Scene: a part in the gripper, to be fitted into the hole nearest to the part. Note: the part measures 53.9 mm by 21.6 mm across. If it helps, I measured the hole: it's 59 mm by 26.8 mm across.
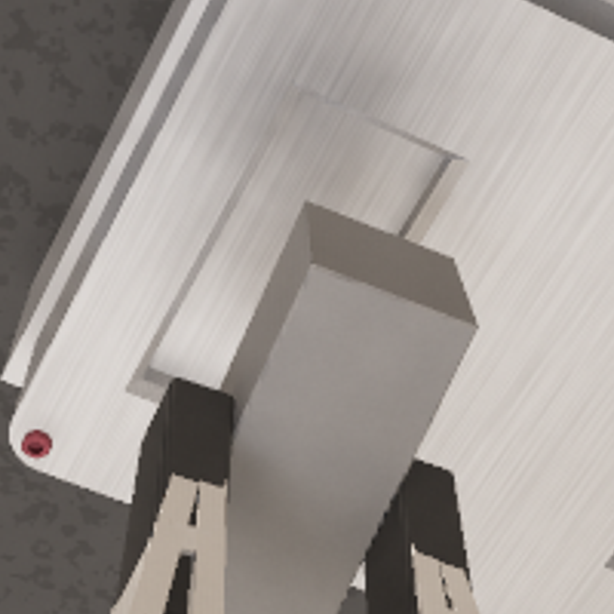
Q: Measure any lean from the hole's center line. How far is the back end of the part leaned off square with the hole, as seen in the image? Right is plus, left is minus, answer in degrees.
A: 2°

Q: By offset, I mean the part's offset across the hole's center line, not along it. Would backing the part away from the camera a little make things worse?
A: No

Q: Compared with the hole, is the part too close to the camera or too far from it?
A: Too close

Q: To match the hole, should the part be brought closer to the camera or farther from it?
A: Farther

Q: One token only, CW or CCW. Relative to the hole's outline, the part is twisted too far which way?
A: CCW

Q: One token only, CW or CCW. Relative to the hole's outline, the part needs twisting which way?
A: CW

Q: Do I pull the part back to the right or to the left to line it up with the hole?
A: left

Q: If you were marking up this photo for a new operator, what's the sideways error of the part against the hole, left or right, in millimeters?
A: Right, 1.1 mm

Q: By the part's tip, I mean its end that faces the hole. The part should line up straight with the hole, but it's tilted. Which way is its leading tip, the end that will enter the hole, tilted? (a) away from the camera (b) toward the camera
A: a

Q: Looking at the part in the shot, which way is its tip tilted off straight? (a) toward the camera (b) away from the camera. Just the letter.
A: b
